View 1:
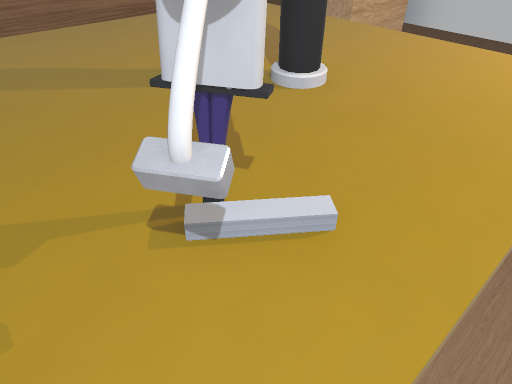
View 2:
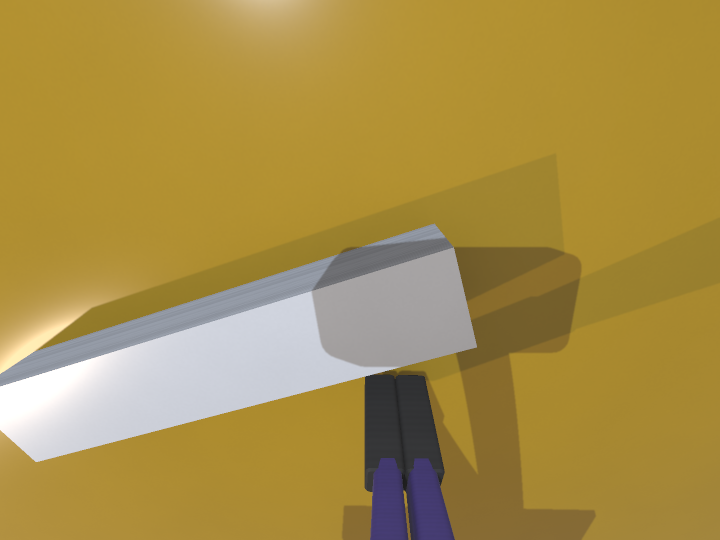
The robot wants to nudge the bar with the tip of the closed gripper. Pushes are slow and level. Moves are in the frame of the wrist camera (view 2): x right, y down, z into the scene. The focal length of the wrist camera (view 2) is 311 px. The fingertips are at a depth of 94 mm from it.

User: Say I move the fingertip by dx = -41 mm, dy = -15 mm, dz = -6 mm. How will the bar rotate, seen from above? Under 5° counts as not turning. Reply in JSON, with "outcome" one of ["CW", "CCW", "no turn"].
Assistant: {"outcome": "CCW"}

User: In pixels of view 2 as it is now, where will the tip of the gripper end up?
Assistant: (250, 341)
